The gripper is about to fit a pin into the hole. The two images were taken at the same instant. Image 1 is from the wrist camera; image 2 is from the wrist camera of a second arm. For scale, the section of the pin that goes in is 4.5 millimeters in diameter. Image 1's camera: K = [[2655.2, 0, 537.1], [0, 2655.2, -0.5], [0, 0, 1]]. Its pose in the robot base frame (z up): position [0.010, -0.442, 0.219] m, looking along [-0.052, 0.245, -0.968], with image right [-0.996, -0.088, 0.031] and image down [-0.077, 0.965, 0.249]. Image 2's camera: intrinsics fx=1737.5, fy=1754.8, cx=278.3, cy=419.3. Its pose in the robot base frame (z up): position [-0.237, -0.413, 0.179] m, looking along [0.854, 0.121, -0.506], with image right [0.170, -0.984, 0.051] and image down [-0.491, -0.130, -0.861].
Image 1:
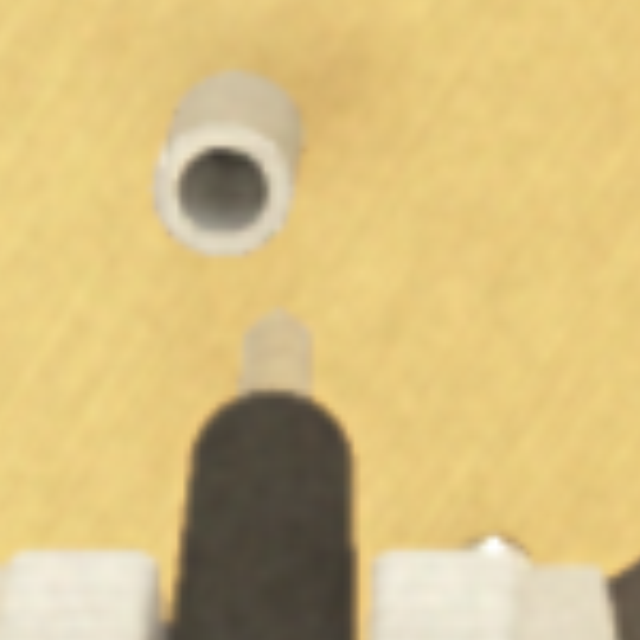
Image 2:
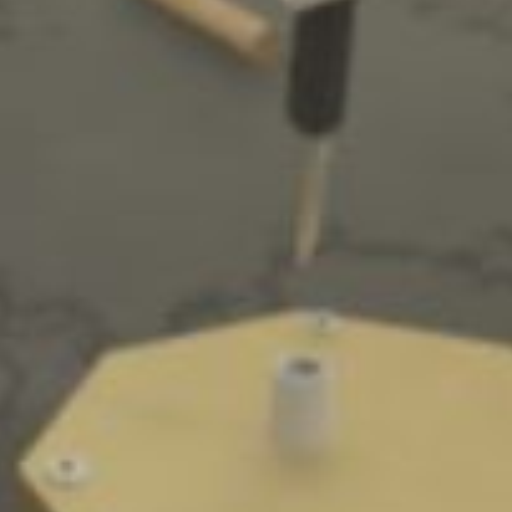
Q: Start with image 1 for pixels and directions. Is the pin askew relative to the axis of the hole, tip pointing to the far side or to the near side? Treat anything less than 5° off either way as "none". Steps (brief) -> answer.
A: Tip at (279, 312)
30 mm back along its center line: (270, 500)
If it were straight, that would be at (244, 514)
The difference has a component of 19.3 px to the near side
At about 17.21 px/mm, that's 19.3 / 17.21 = 1.1 mm
Its tail end leans asin(1.1 / 30) = 2° that way, so its tip points to the far side
=> none
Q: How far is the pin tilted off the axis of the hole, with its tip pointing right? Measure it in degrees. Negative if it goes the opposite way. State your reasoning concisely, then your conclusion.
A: Tip at (279, 312)
30 mm back along its center line: (270, 500)
If it were straight, that would be at (244, 514)
The difference has a component of 22.3 px right
At about 18.69 px/mm, that's 22.3 / 18.69 = 1.2 mm
Its tail end leans asin(1.2 / 30) = 2° that way, so its tip points left
=> -2
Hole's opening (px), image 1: (222, 192)
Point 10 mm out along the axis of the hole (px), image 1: (209, 239)
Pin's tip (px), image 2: (301, 264)
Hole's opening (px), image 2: (301, 366)
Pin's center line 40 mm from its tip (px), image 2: (323, 26)
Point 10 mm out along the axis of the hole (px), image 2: (305, 314)
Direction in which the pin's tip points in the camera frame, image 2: [-0.07, 0.83, 0.55]
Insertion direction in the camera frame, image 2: [-0.05, 0.86, 0.51]
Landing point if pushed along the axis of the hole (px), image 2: (294, 381)
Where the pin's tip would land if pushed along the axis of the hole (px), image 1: (298, 204)
